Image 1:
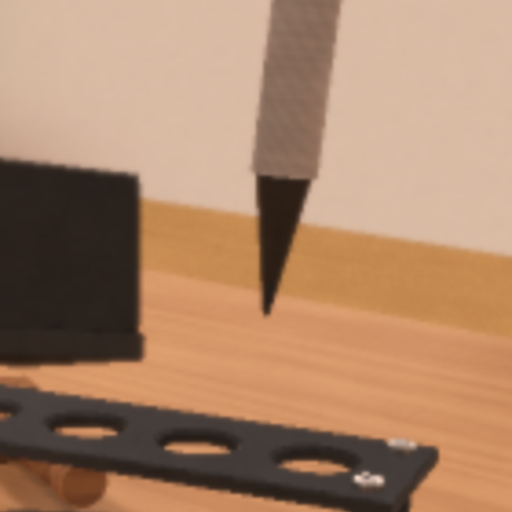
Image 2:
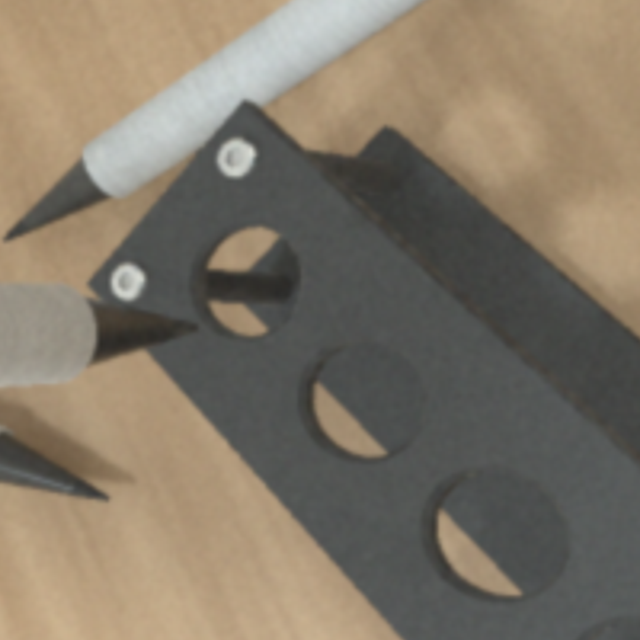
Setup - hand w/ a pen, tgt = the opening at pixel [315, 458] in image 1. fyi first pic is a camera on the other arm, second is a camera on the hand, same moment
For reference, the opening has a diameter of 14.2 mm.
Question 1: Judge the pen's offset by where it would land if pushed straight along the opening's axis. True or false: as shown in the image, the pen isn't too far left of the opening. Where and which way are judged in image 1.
False

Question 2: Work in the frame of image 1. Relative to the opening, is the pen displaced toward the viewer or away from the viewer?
Away from the viewer

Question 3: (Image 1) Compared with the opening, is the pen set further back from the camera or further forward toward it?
Further back

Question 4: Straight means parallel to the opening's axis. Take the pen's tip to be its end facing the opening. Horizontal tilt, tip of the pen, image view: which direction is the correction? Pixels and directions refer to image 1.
Right

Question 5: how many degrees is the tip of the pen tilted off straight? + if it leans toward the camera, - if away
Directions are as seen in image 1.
+4°

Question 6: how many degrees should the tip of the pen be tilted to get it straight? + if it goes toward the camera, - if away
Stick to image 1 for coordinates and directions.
-4°
